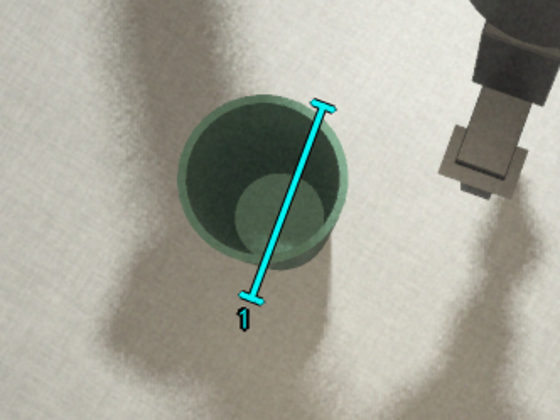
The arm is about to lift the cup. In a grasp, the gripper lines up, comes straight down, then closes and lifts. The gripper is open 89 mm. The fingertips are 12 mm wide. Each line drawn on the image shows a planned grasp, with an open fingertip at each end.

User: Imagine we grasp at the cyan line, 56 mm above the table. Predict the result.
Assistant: It's held firmly, and lifts cleanly.
